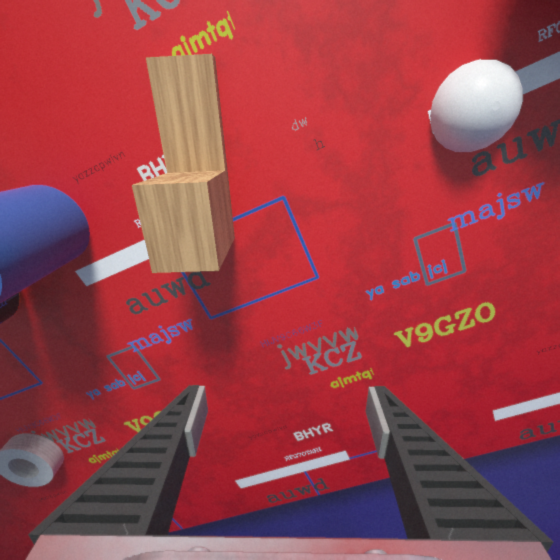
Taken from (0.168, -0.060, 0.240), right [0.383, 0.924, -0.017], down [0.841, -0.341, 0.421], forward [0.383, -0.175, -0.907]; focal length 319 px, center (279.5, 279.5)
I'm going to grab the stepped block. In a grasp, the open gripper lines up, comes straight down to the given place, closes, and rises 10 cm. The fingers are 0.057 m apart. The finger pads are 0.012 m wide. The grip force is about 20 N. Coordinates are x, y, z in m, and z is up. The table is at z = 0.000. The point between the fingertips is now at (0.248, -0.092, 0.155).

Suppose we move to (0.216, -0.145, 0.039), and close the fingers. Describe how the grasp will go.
It's held firmly, and lifts cleanly.

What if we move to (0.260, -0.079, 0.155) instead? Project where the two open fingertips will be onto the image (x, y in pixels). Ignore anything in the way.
(251, 410) and (409, 411)

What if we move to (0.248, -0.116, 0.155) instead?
(149, 415) and (302, 416)
